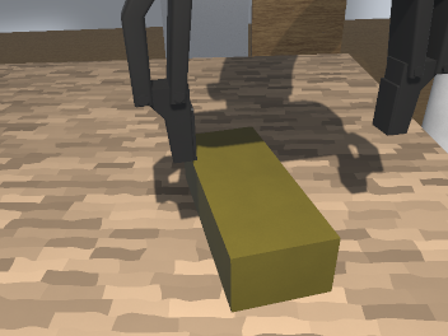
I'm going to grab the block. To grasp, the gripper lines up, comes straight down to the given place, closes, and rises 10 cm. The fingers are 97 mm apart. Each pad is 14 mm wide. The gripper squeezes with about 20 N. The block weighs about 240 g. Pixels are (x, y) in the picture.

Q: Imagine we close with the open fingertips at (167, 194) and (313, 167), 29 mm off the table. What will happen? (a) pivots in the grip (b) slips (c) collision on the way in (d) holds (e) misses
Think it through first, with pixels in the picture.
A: Way in: clear.
The fingers overlap it by 7 mm from their tips.
Width at the pads: 54 mm
Once gripped, the pads press on it head-on.
Weight: about 240 g
Center of mass: (243, 200), 5 mm horizontally from the middle of where it's gripped
The pads can hold that.
Answer: d
